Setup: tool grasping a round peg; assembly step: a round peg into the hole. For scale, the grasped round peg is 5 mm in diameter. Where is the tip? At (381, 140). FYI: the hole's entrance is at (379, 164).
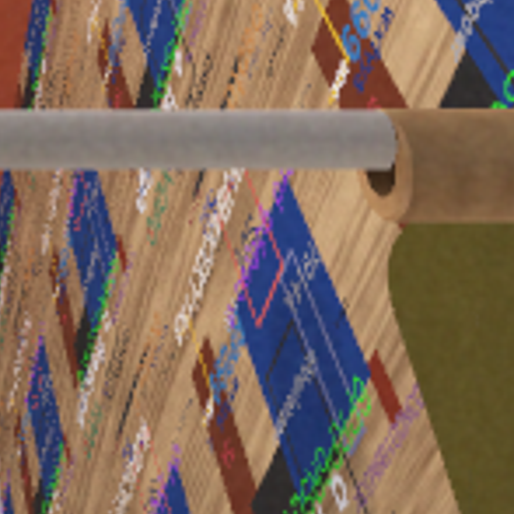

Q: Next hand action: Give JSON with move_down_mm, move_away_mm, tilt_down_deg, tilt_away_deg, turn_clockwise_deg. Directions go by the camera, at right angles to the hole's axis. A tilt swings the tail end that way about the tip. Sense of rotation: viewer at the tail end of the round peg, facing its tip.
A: {"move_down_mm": 2.0, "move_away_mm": 1.0, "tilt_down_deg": 0, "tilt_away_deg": 0, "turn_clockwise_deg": 0}
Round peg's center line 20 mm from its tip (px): (147, 140)
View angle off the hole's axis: 64°
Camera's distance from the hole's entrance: 11.9 cm

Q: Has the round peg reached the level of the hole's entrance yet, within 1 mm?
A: Yes
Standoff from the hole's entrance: 0.1 mm
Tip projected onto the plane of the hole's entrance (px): (383, 140)
